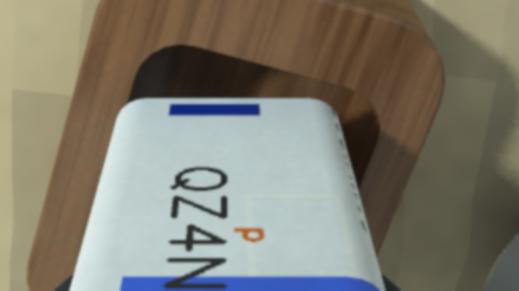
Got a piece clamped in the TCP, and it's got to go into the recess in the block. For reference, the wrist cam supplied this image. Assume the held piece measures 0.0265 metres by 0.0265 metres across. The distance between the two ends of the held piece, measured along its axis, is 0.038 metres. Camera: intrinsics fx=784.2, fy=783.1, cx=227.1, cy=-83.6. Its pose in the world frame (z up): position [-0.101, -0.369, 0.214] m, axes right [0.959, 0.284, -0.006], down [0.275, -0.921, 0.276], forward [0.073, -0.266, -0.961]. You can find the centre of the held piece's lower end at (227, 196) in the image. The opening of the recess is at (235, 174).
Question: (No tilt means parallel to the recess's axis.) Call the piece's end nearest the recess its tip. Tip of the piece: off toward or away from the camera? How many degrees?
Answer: Away, 2°
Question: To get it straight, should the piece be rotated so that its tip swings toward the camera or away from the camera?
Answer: Toward the camera
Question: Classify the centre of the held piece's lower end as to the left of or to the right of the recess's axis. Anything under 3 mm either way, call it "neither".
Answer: neither
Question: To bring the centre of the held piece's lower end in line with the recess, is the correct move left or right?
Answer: right
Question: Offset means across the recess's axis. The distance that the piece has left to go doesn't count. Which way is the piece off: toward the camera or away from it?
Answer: Away from the camera, 0.8 mm.
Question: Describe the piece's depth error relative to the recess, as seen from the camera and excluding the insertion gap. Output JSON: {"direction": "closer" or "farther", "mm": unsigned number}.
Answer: {"direction": "farther", "mm": 0.8}
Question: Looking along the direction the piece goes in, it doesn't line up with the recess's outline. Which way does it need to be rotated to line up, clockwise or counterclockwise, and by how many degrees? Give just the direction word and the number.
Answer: clockwise 17
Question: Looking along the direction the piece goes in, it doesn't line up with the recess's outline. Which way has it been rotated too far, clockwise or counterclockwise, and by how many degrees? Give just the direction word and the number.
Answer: counterclockwise 17
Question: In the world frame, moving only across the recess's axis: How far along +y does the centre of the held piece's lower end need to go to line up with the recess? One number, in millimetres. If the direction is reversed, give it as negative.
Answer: +1.0
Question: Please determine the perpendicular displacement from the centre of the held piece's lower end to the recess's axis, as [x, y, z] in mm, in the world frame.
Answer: [0.7, 1.0, 0.0]
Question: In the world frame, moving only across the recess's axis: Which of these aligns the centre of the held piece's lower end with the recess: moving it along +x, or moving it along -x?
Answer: +x
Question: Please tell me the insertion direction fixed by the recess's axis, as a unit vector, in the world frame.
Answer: [0.00, 0.00, -1.00]
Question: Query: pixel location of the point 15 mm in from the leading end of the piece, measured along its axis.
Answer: (227, 282)
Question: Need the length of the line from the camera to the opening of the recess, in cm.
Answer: 10.4 cm
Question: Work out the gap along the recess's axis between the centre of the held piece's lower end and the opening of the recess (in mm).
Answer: 3.3 mm
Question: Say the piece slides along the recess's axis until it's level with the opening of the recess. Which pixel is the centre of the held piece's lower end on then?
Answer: (227, 180)
